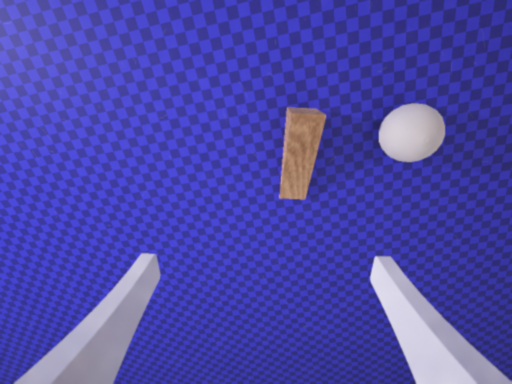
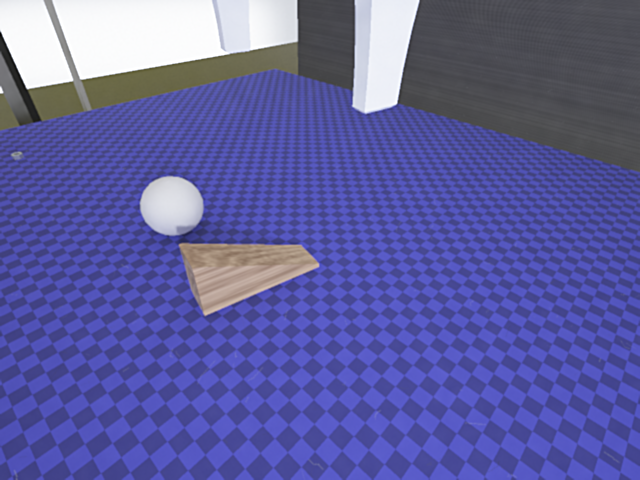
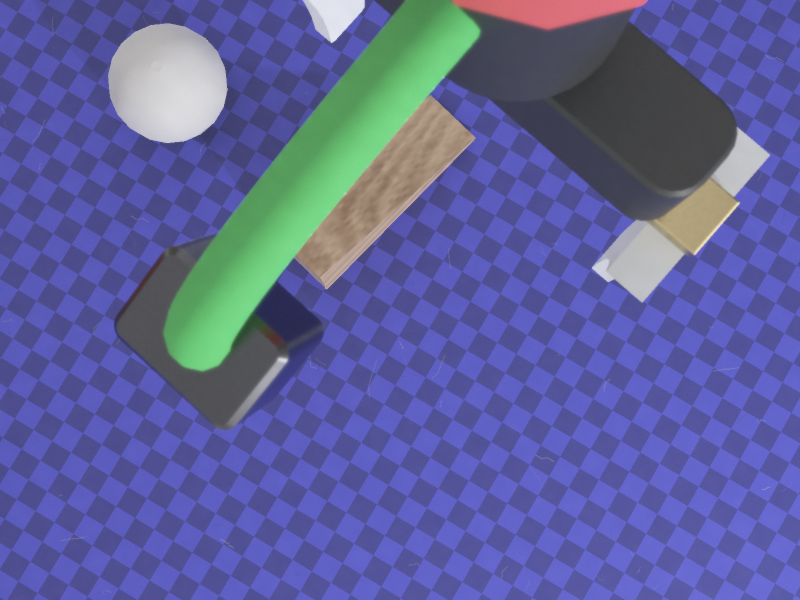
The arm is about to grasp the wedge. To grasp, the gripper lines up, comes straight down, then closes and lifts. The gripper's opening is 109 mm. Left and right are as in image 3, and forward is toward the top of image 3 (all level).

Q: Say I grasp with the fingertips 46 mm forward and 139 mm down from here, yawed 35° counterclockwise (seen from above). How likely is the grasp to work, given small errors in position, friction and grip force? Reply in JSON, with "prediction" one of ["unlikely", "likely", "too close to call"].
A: {"prediction": "unlikely"}
